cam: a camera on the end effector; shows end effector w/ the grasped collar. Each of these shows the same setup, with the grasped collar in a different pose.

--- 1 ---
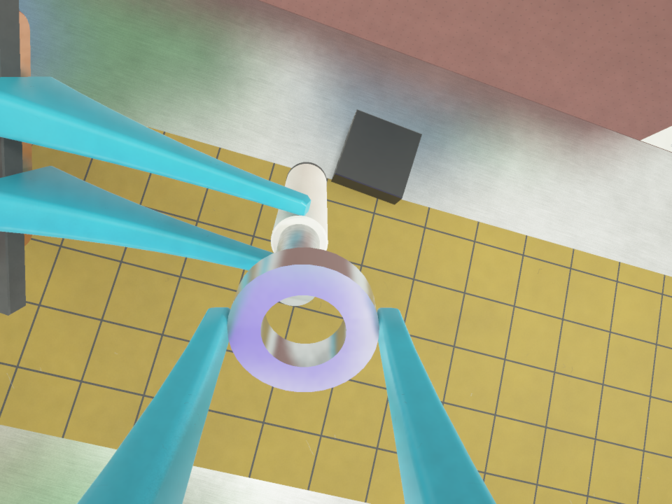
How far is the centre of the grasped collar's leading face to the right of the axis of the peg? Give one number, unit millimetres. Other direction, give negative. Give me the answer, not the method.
3.2
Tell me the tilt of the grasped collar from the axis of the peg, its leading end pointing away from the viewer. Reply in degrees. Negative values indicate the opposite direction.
0
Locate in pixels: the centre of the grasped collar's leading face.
[305, 310]
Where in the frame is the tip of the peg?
[294, 284]

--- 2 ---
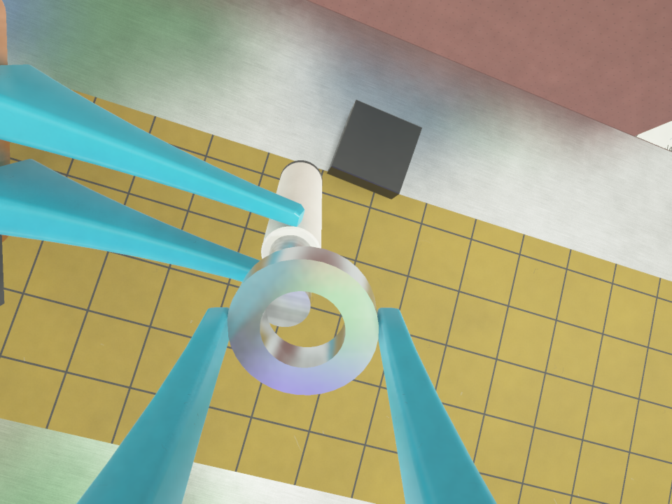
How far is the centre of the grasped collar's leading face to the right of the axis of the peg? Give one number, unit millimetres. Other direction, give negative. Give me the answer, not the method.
5.4
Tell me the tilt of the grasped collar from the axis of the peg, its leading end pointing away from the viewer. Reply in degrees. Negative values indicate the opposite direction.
8
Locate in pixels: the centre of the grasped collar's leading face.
[306, 312]
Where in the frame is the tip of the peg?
[284, 305]

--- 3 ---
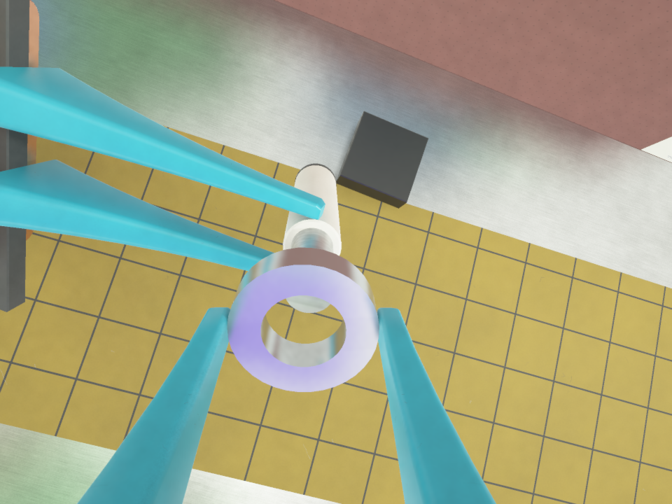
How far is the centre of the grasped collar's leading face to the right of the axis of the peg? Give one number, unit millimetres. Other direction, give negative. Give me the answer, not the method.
-0.8
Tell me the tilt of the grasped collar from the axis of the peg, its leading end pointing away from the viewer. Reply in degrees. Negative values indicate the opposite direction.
0
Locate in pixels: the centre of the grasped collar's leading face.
[305, 310]
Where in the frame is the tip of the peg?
[309, 291]

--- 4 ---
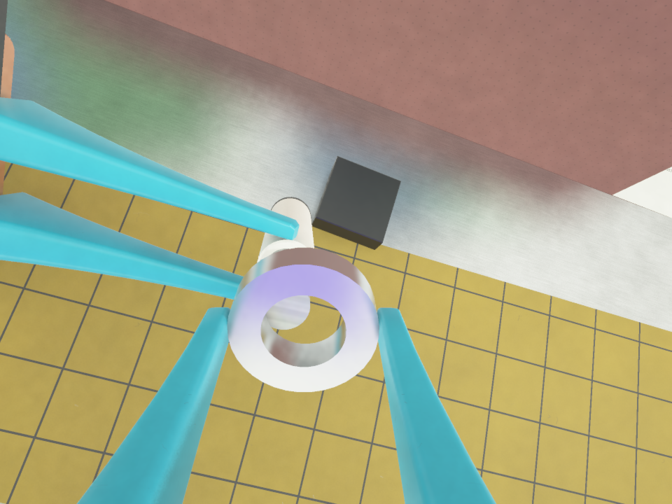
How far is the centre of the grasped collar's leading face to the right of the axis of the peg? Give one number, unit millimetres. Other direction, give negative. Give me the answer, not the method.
5.1
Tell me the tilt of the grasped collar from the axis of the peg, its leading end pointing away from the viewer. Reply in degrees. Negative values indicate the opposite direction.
-7
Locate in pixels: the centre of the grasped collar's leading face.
[305, 310]
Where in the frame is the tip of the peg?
[283, 305]

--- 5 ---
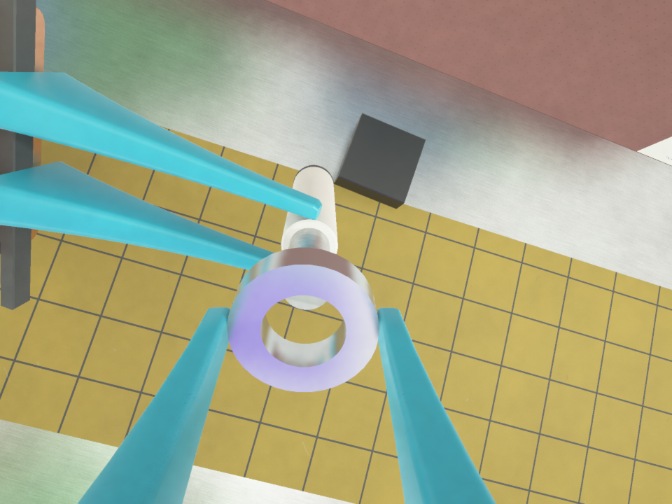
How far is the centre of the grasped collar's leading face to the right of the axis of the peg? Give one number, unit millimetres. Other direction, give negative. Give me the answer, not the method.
0.0
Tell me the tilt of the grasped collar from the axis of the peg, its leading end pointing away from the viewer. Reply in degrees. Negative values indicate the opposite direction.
0
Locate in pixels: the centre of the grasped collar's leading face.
[305, 310]
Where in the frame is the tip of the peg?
[306, 288]

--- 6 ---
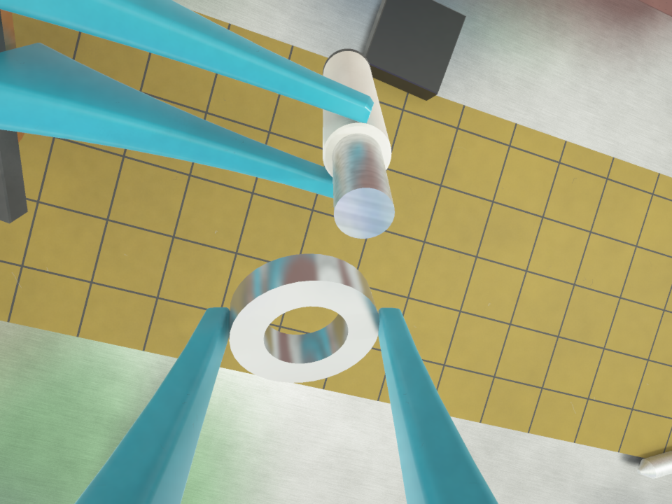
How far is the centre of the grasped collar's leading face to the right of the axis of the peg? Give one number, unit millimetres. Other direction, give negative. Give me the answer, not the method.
-14.2
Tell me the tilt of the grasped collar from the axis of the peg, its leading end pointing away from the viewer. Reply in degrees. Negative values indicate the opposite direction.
-1
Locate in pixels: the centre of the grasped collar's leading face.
[302, 307]
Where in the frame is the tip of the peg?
[364, 214]

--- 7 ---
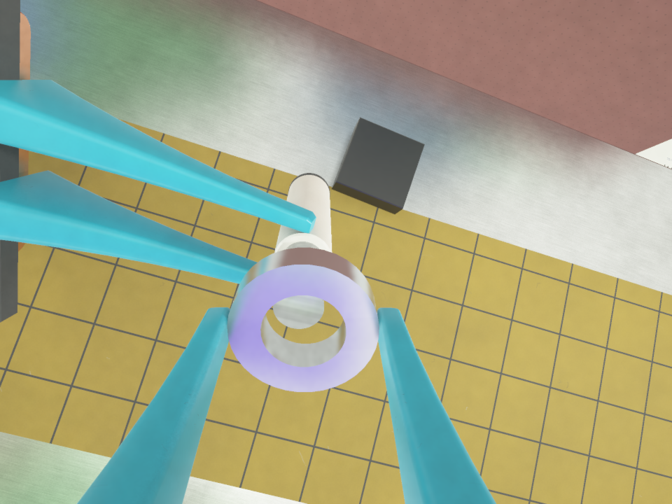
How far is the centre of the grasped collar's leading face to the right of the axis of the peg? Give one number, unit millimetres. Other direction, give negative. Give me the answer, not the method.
1.7
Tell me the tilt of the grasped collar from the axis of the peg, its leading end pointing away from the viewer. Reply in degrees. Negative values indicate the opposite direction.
0
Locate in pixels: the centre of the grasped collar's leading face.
[305, 311]
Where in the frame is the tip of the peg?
[298, 307]

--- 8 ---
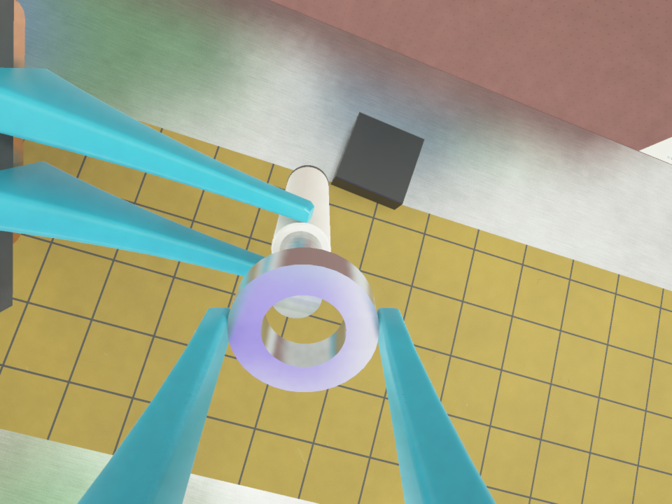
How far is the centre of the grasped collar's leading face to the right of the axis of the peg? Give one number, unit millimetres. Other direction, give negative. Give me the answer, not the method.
2.4
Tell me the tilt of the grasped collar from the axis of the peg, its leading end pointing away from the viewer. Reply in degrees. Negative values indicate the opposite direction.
0
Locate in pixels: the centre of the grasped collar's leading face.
[305, 310]
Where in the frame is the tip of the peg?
[296, 296]
